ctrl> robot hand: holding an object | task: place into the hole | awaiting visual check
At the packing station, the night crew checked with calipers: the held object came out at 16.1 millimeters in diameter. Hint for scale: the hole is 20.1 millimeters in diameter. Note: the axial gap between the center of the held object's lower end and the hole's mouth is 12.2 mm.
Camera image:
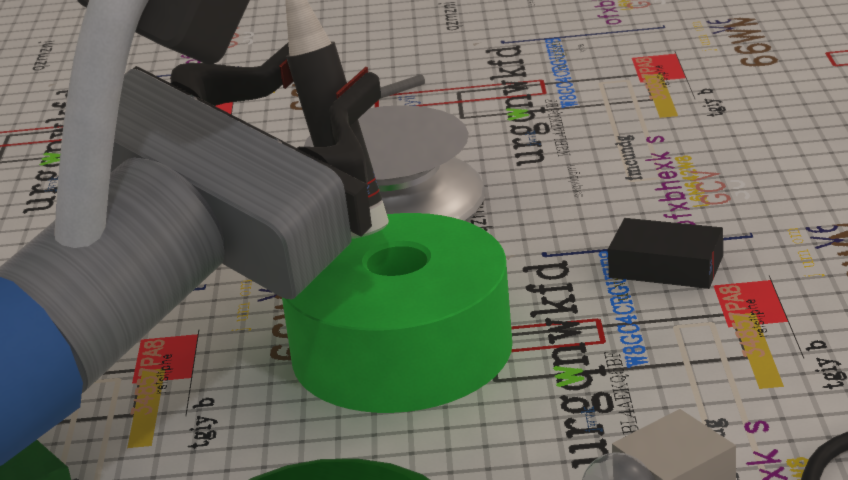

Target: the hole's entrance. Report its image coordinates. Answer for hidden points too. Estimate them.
(396, 258)
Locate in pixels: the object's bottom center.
(365, 230)
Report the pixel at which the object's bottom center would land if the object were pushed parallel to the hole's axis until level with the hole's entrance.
(369, 263)
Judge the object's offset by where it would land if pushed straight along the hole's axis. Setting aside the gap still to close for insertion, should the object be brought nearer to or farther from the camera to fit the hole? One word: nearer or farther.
farther
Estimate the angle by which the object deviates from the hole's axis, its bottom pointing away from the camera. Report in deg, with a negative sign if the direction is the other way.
-16
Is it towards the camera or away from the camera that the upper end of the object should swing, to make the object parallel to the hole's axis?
Towards
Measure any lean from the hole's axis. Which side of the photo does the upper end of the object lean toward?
The left.
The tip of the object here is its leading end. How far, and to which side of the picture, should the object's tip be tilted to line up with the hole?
10° to the left
